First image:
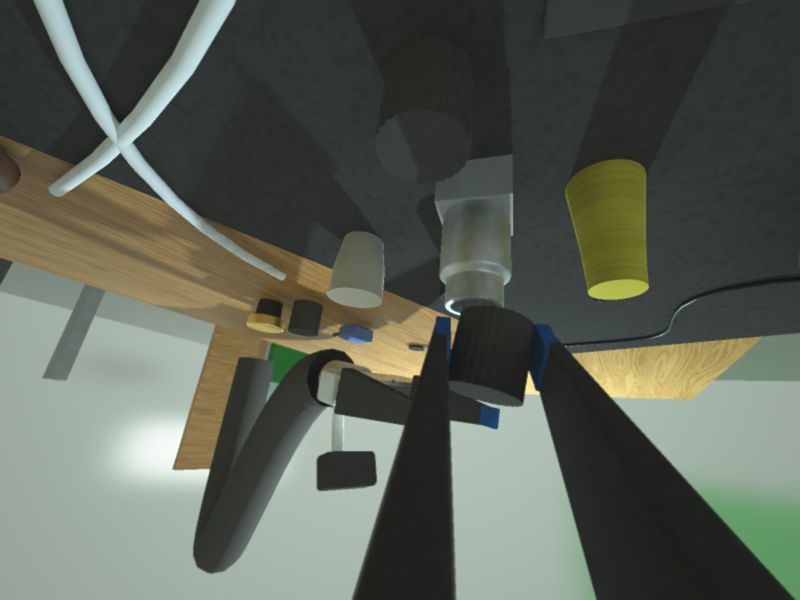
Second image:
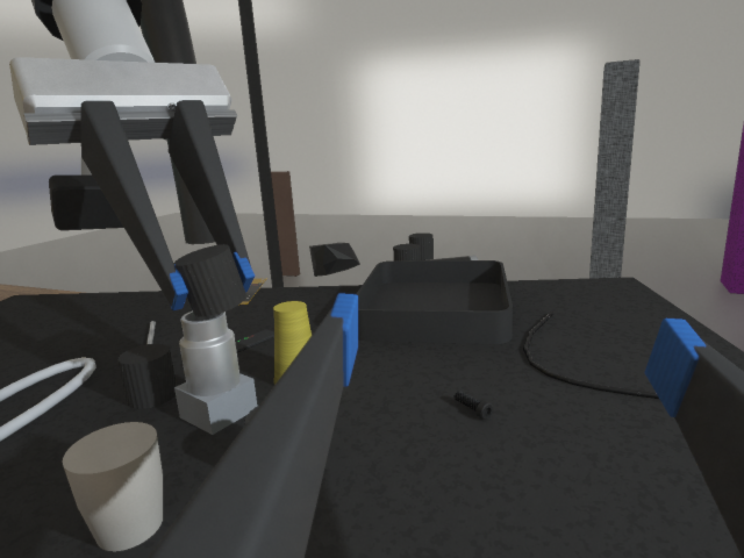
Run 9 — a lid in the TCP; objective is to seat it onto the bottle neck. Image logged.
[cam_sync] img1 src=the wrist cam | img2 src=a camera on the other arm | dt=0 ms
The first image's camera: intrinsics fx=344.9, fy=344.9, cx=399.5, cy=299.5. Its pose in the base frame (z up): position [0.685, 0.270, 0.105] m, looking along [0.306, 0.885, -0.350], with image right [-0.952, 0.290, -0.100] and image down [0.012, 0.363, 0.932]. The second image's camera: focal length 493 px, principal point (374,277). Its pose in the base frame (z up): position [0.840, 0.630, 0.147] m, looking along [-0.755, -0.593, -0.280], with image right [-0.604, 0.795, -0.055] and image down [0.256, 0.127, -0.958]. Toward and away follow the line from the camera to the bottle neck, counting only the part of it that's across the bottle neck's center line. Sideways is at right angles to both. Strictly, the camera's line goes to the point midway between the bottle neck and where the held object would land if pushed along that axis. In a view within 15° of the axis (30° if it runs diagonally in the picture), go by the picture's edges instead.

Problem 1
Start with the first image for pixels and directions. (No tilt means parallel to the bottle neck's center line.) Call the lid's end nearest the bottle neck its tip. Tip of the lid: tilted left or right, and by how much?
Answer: Right by 10°
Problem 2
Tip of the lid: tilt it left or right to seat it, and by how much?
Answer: Left by 10°
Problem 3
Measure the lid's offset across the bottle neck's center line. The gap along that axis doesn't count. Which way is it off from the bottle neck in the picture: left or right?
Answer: Right
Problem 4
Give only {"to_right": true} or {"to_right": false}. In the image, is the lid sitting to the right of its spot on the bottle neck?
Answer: {"to_right": true}
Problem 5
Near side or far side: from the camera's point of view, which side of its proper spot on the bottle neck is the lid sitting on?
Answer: Far side
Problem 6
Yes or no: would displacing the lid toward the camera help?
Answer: Yes
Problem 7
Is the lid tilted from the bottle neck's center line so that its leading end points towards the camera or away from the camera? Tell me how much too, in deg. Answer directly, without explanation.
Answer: 4° away
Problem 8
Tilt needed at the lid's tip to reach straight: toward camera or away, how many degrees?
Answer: Toward, 4°
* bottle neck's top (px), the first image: (473,307)
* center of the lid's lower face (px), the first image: (496,321)
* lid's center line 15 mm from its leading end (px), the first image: (489,357)
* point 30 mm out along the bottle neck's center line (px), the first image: (471,384)
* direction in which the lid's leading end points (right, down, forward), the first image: [0.29, -0.88, 0.37]
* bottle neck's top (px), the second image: (203,314)
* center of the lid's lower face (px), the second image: (220,304)
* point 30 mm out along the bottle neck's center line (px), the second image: (194,261)
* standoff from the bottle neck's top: 4 mm
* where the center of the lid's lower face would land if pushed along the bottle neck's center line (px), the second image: (221,311)
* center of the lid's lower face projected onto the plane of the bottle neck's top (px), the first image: (496,311)
